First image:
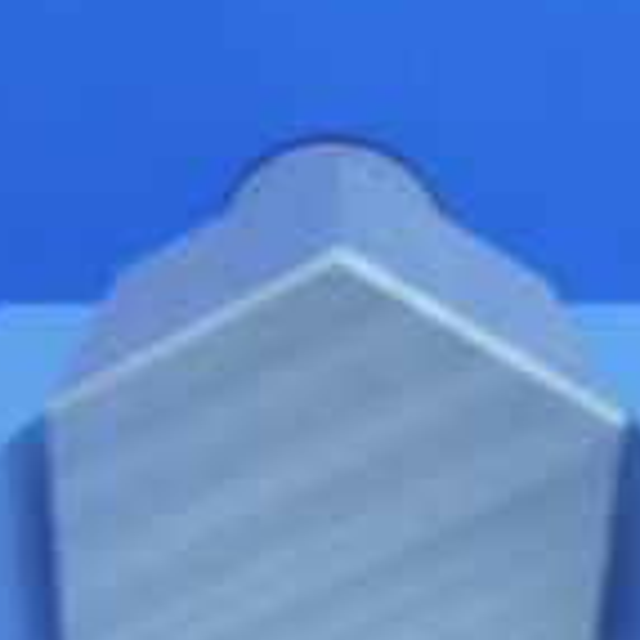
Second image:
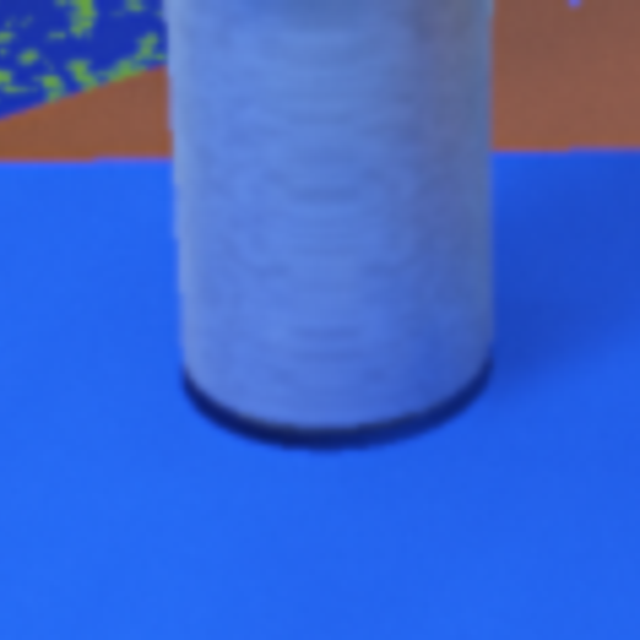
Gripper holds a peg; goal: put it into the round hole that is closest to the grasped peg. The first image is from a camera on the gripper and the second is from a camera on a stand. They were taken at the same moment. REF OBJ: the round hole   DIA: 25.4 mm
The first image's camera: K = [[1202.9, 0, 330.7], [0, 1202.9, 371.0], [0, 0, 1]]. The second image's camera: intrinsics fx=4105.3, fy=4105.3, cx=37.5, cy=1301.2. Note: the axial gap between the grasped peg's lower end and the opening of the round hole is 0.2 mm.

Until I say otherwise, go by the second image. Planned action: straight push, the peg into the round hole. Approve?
Yes. It's lined up and straight, so slide it straight in.
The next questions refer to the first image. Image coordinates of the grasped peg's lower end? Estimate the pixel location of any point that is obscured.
x=331, y=253
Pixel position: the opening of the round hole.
x=331, y=253
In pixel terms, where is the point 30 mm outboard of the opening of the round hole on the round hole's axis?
x=333, y=345
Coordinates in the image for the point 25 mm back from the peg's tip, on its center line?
x=331, y=327
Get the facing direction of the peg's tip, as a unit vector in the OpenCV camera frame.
[0.00, -0.36, 0.93]
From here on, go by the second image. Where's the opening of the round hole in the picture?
x=336, y=368
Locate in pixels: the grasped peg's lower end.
x=336, y=366
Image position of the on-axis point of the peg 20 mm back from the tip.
x=331, y=140
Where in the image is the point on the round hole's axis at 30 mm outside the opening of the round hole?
x=326, y=22
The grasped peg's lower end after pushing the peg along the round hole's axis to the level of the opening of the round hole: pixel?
x=336, y=368
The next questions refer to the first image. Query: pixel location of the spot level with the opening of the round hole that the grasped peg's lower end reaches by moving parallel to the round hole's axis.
x=331, y=252
